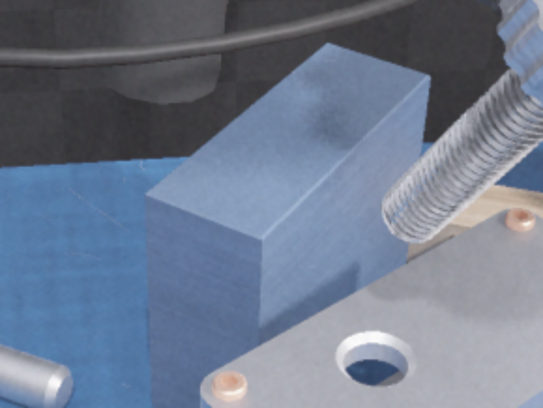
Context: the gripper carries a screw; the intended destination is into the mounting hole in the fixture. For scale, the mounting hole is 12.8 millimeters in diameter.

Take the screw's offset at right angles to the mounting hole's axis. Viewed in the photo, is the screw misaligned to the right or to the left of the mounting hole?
Right
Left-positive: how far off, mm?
-2.8 mm
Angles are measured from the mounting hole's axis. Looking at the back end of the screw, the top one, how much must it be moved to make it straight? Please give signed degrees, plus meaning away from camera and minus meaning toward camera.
+24°
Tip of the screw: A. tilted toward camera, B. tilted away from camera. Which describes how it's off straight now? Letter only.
B
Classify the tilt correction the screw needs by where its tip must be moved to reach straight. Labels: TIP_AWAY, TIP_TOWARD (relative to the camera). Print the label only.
TIP_TOWARD
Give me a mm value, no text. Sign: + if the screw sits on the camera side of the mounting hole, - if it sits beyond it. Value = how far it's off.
-7.6
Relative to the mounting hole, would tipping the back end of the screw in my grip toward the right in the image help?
No
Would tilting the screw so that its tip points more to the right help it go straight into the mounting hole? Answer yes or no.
yes
